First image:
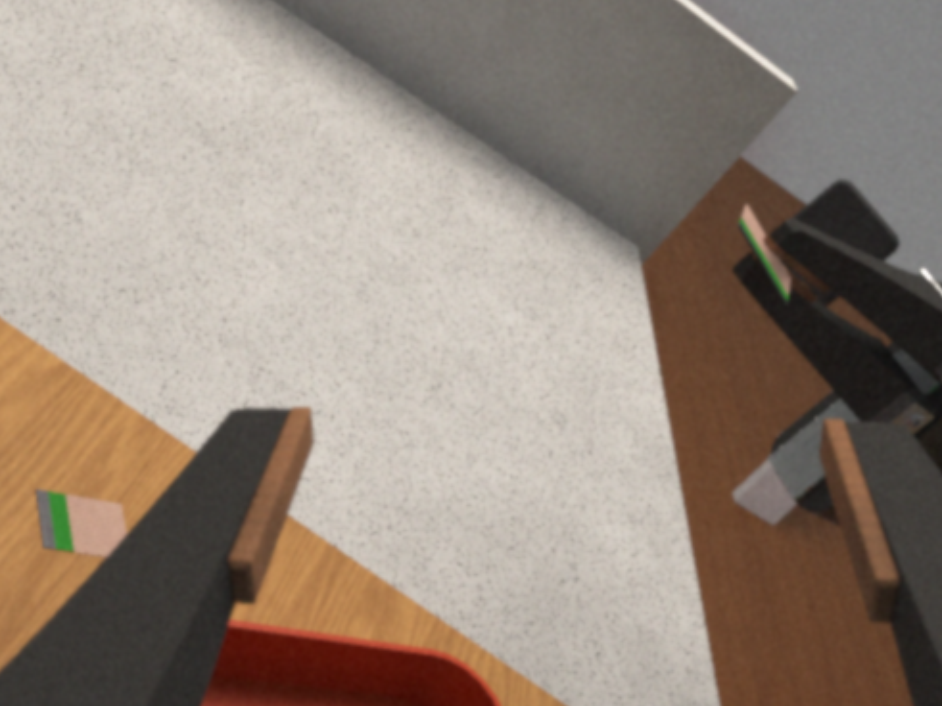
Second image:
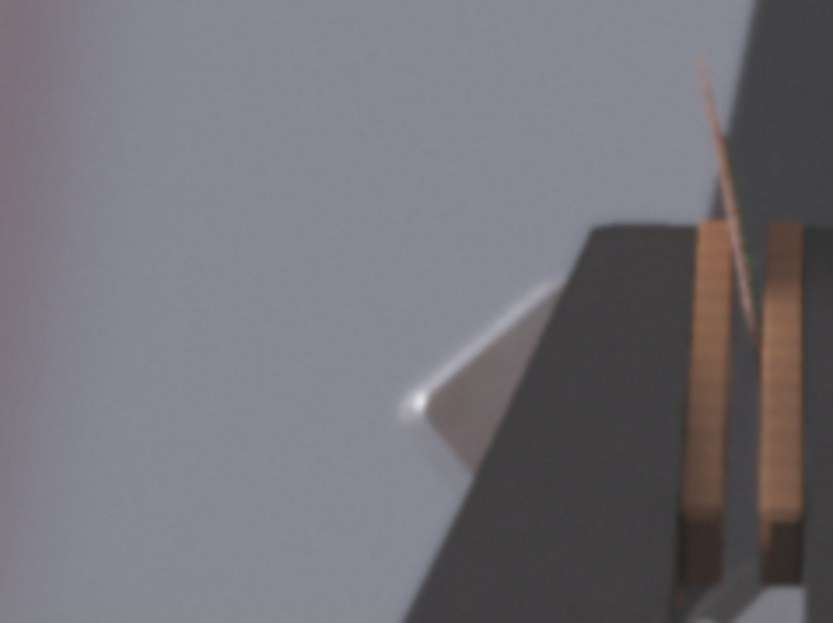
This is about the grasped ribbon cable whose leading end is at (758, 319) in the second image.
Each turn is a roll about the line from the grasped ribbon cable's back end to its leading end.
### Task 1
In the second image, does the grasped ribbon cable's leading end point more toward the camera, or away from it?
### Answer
away
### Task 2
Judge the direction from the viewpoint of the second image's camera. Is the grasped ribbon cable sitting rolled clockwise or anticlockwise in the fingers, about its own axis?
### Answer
anticlockwise
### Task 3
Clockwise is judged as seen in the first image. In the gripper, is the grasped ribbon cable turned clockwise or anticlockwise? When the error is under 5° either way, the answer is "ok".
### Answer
clockwise
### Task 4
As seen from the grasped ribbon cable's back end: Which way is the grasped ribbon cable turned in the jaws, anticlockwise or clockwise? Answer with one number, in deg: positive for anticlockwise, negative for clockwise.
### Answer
+12
